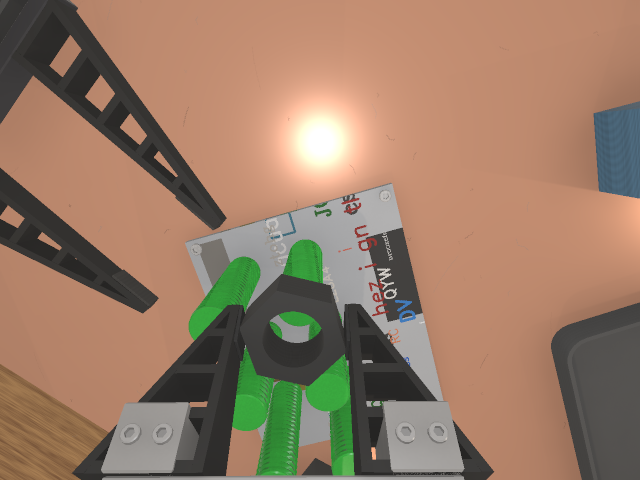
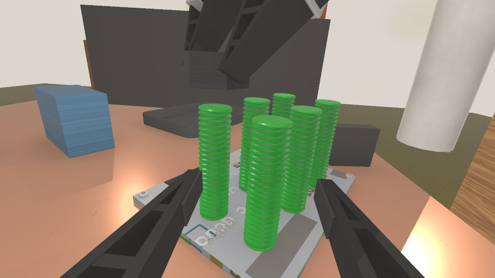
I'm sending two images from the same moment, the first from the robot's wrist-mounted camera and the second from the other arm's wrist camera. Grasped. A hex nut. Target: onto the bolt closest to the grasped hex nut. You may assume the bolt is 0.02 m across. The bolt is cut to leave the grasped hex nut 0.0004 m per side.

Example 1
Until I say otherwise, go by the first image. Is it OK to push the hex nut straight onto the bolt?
Yes. It's lined up and straight, so slide it straight on.
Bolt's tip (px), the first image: x=298, y=305
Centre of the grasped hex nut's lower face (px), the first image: x=296, y=318
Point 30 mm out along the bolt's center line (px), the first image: x=294, y=341
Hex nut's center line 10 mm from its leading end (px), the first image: x=294, y=330
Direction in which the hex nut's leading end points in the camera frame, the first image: [0.01, -0.27, 0.96]
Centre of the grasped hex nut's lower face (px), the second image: x=215, y=85
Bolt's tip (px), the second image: x=215, y=106
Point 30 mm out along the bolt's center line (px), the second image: x=216, y=50
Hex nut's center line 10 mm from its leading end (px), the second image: x=216, y=66
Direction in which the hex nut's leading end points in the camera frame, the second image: [-0.06, 0.94, 0.34]
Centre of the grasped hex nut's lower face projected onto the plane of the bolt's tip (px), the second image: x=215, y=106
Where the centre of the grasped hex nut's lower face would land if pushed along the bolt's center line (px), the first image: x=298, y=305
